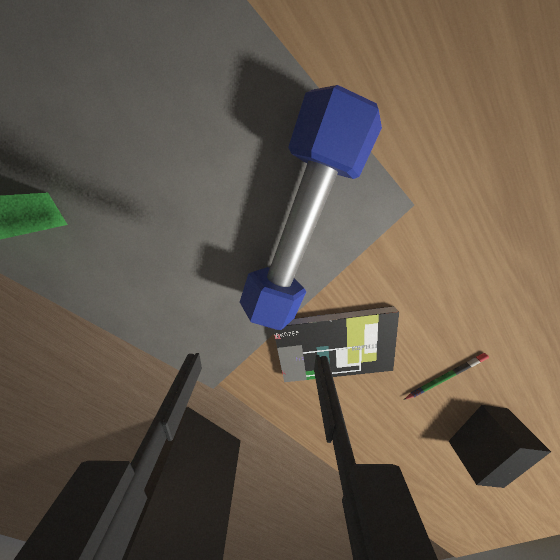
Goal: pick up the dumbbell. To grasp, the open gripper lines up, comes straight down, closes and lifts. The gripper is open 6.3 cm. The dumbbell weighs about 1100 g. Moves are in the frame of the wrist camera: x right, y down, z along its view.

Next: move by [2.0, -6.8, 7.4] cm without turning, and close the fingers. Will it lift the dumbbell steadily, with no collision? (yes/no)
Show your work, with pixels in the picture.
Open fingertips: [253, 253] and [323, 255]
Their height above the table: 2.3 cm
Way in: clear.
The fingers overlap it by 1.4 cm from their tips.
Width at the pads: 2.8 cm
Once gripped, the pads press on it about 15° from head-on.
Weight: about 1100 g
Center of mass: [298, 229], 2.4 cm horizontally from the middle of where it's gripped
That's more twist than the pads can resist.
Answer: no

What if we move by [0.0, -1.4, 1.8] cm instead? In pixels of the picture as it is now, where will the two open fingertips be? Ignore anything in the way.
[211, 327] and [310, 329]

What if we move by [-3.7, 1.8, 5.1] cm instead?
[178, 358] and [257, 359]

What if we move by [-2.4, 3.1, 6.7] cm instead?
[201, 367] and [274, 368]
